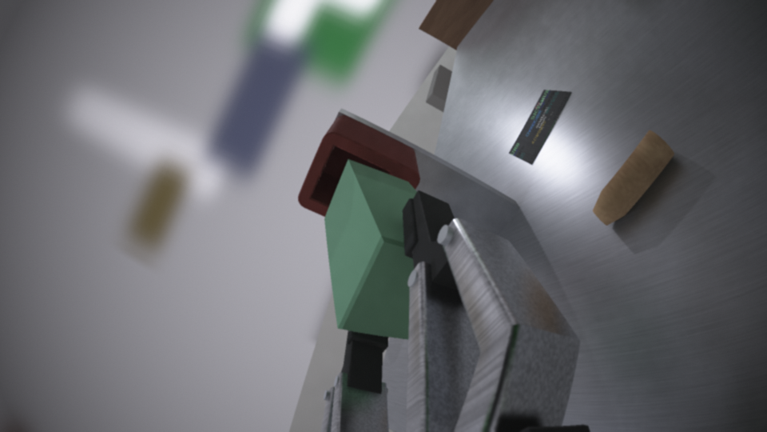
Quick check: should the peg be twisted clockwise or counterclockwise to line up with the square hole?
clockwise
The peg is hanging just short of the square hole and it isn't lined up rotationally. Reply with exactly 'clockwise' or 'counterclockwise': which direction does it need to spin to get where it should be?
clockwise
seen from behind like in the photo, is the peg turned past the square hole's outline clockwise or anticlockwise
anticlockwise
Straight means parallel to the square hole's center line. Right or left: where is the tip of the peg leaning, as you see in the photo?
left
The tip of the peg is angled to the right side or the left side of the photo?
It is angled to the left side.
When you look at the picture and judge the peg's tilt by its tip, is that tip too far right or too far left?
The tip is too far left.
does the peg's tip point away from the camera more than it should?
yes
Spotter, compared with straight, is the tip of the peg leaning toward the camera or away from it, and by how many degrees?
Away from the camera, 9.3°
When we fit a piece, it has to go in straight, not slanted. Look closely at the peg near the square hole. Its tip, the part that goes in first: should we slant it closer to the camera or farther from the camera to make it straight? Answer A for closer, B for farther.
A
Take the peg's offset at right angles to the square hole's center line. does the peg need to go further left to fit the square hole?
yes
